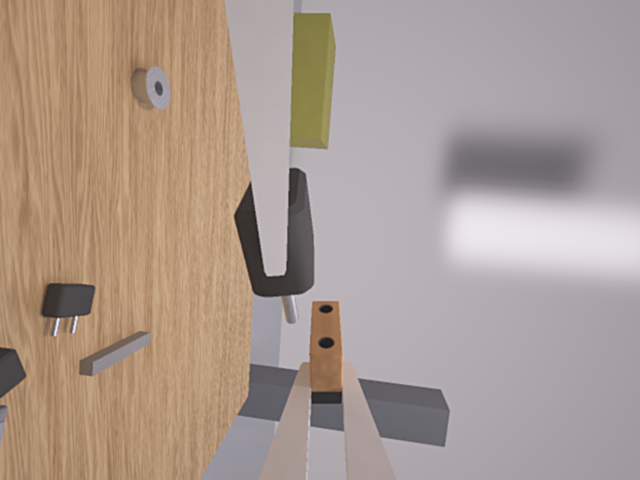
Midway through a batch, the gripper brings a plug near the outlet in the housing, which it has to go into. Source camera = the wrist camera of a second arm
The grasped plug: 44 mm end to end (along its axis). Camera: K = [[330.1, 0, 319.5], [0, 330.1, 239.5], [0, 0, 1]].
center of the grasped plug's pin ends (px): [294, 301]
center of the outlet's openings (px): [326, 324]
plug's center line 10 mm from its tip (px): [290, 279]
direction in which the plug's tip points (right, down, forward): [0.10, 0.87, 0.49]
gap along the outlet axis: 10.1 mm
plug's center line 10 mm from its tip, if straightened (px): [292, 278]
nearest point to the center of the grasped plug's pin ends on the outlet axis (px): [325, 302]
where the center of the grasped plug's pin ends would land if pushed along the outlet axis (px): [295, 324]

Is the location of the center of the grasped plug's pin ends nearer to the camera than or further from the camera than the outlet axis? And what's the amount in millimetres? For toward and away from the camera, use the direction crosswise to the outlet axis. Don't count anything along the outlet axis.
further, 0.8 mm

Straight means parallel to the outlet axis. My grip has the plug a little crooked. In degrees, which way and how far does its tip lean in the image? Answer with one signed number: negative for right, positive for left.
-5°

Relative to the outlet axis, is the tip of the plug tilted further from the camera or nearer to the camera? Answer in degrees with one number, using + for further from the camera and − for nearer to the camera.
4

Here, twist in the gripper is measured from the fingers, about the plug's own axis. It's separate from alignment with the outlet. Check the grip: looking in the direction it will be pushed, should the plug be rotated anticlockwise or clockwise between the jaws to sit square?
It should be rotated anticlockwise between the jaws.
